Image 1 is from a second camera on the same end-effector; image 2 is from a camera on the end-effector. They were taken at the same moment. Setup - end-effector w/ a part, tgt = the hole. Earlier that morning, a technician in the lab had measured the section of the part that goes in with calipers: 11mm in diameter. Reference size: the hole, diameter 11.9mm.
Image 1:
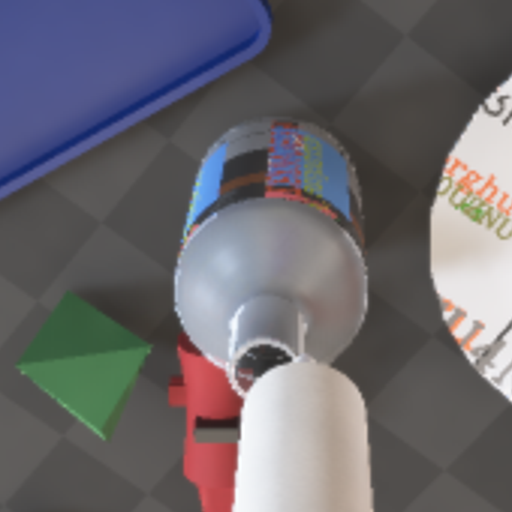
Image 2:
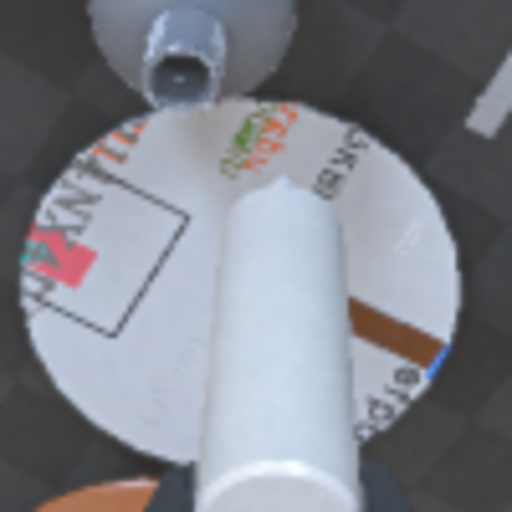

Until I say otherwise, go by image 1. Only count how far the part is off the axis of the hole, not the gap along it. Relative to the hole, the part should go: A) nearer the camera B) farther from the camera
B

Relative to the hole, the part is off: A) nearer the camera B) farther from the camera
A

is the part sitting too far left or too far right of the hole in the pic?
too far right

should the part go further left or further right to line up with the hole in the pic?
further left

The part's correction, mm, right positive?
-7.1 mm
